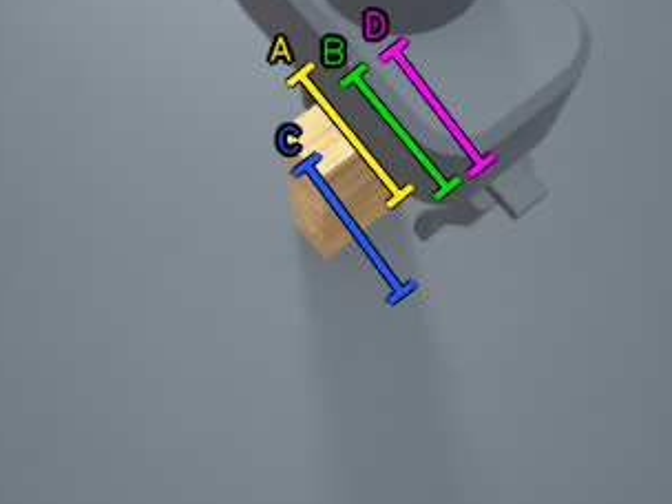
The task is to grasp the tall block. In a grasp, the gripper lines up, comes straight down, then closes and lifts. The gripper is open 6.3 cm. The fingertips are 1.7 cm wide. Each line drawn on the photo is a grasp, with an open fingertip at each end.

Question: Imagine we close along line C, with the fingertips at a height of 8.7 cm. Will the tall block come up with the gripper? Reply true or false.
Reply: false
